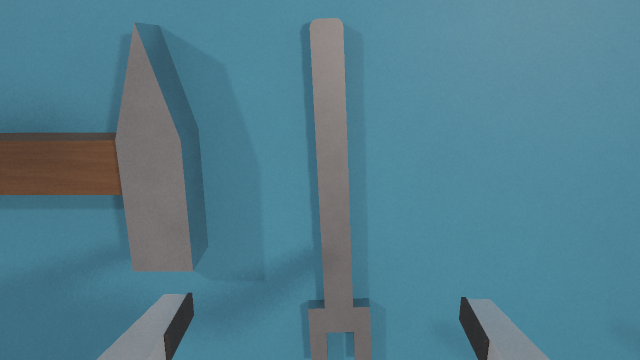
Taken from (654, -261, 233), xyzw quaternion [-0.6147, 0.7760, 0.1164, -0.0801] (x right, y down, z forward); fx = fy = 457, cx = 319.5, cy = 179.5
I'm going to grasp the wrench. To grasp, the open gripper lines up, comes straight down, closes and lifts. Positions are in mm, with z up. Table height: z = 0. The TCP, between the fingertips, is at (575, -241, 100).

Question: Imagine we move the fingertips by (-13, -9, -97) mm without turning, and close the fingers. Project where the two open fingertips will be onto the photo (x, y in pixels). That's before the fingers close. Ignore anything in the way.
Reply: (266, 224) and (429, 226)

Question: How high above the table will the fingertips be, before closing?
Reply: 3 mm

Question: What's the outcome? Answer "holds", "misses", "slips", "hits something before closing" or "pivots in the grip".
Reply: holds
